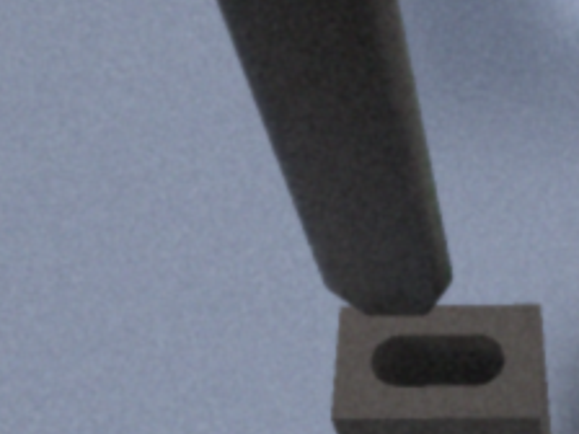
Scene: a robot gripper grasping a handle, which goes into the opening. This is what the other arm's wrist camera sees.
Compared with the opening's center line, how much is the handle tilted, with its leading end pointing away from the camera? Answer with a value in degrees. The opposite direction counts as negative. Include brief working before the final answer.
If it were straight, the handle would be seen about 36° from end-on
It's seen about 32° from end-on
Its rear end leans 36 - 32 = 4° closer to the camera, so its leading end points farther from the camera
Answer: 4

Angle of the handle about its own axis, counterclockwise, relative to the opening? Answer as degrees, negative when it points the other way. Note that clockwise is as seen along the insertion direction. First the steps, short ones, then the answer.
Across its leading end, its midline runs from (358, 303) to (433, 304)
Matched to the opening, that would run from (358, 304) to (433, 303)
So it's rolled about 1° clockwise
Answer: -1

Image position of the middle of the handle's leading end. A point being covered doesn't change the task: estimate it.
(395, 304)

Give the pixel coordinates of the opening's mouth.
(438, 360)

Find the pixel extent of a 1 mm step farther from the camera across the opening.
10.3

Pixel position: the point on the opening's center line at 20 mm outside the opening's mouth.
(402, 200)

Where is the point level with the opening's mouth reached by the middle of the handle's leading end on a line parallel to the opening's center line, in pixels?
(411, 364)

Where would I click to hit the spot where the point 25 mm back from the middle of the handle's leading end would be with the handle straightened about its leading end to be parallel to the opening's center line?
(330, 52)

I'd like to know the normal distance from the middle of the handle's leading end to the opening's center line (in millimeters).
2.2 mm
